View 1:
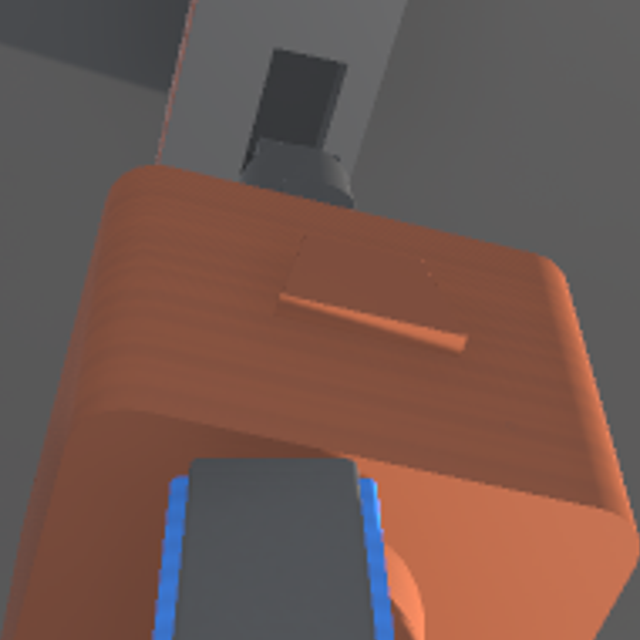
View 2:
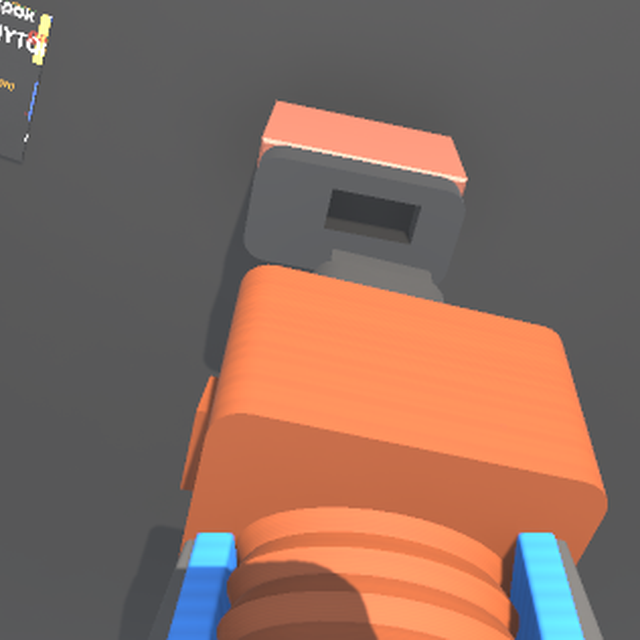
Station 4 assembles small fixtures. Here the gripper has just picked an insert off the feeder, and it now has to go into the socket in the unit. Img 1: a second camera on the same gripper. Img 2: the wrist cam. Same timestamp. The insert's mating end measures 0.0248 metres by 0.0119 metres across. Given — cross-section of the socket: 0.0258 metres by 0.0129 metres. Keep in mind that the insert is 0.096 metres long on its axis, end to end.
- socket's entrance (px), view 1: (293, 120)
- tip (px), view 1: (276, 212)
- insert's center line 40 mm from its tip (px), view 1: (278, 412)
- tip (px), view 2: (375, 278)
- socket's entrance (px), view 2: (372, 217)
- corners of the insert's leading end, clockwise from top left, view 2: (334, 249), (427, 270), (414, 307), (324, 287)
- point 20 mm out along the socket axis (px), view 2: (374, 254)
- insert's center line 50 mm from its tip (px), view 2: (375, 441)
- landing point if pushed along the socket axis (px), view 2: (373, 226)
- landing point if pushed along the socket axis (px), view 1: (276, 121)
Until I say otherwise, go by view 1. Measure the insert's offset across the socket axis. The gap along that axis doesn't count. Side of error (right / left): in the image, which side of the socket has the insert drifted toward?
Left
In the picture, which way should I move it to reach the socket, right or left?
right
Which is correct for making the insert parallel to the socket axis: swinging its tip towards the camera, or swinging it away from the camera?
towards
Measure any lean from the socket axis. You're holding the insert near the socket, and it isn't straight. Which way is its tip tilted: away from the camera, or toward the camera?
away
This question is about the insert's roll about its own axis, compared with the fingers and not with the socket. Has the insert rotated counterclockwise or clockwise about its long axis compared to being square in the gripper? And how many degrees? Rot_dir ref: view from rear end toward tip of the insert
clockwise, 15°
